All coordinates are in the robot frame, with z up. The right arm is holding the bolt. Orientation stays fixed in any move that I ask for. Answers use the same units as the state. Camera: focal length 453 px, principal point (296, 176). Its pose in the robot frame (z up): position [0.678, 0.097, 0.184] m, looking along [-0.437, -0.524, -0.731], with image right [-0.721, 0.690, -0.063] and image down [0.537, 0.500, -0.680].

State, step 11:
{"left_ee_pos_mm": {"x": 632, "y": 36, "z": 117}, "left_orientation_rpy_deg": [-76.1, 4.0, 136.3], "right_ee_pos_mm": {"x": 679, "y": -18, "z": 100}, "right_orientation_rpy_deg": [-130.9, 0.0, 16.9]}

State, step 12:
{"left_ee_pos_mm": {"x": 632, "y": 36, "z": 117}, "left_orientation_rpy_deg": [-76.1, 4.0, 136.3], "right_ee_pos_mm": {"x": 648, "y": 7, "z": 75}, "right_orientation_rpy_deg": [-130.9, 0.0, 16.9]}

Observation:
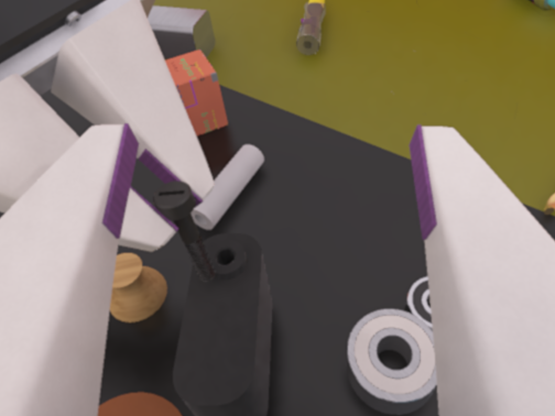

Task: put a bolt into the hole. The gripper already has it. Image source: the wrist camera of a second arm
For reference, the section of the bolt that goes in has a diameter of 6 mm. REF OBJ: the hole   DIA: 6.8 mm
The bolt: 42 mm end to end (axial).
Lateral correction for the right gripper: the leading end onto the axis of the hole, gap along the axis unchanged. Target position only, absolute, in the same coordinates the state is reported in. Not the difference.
{"x": 639, "y": 5, "z": 75}
